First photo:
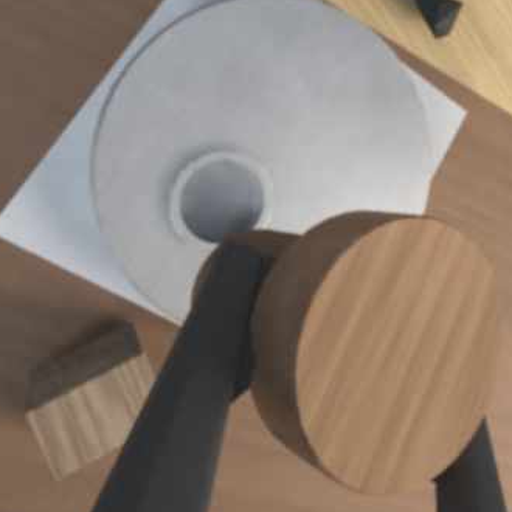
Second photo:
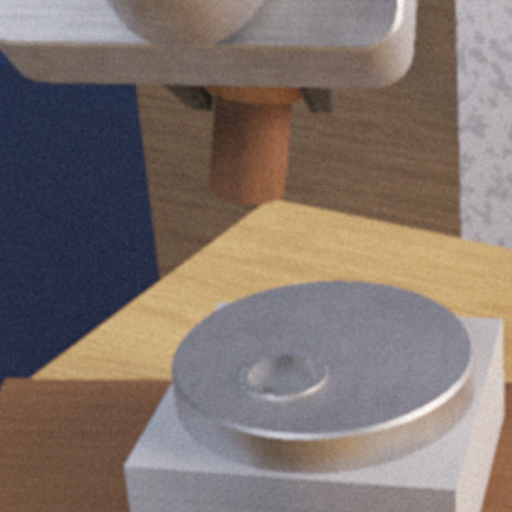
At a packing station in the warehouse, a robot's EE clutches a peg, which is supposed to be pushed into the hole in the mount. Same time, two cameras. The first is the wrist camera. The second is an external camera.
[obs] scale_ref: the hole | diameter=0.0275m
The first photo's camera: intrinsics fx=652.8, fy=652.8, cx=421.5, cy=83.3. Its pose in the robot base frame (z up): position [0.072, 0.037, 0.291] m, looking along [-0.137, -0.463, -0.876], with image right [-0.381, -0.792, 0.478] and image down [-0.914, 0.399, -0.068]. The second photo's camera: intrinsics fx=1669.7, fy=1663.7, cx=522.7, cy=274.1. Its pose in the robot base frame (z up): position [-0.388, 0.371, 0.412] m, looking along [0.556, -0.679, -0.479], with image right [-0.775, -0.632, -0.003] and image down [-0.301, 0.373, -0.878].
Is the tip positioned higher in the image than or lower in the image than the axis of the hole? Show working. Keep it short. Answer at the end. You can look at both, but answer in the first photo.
Tip at (255, 294), hole at (223, 201)
Gap along the axis ≈ 85.7 mm
Pushed straight in, it lands at (187, 237)
Its miss has a component of 33.3 px toward the bottom of the picture
Scale that way ≈ 3.12 px/mm
Offset = 33.3 / 3.12 = 10.7 mm
=> Lower

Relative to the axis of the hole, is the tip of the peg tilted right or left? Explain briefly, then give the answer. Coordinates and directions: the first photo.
Tip at (255, 294)
50 mm back along its center line: (401, 345)
If it were straight, that would be at (346, 372)
The difference has a component of 57.4 px right
At about 6.53 px/mm, that's 57.4 / 6.53 = 8.8 mm
Its rear end leans asin(8.8 / 50) = 10° that way, so its tip points left
=> Left

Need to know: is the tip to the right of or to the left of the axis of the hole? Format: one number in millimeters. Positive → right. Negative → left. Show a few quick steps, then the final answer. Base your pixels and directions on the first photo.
Tip at (255, 294), hole at (223, 201)
Gap along the axis ≈ 85.7 mm
Pushed straight in, it lands at (187, 237)
Its miss has a component of 35.5 px left
Scale that way ≈ 3.19 px/mm
Offset = 35.5 / 3.19 = 11.1 mm
=> -11.1

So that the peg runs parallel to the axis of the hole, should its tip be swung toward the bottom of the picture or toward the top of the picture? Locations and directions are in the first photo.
Up
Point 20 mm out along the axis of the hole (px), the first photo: (237, 207)
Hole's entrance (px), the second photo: (284, 373)
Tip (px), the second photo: (246, 190)
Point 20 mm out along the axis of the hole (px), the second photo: (280, 329)
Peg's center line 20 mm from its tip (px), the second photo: (250, 137)
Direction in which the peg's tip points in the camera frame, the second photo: [-0.14, 0.92, 0.37]
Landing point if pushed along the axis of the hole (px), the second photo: (264, 393)

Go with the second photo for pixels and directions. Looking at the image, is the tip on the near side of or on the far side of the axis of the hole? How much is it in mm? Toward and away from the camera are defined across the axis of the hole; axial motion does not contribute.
13.2 mm to the near side

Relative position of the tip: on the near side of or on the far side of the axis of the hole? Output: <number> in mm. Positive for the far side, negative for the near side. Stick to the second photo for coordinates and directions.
-13.2
